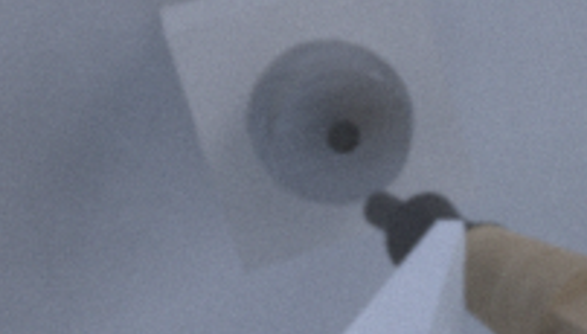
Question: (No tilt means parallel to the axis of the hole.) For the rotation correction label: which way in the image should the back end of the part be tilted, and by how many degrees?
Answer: Left, 20°
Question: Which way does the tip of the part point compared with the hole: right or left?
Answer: Left
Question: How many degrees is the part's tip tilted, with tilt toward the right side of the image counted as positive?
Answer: -20°
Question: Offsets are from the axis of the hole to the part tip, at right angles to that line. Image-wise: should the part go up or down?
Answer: Up
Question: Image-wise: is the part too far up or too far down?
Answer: Too far down
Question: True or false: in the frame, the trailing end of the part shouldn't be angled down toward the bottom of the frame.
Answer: True
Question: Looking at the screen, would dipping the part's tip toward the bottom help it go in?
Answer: Yes
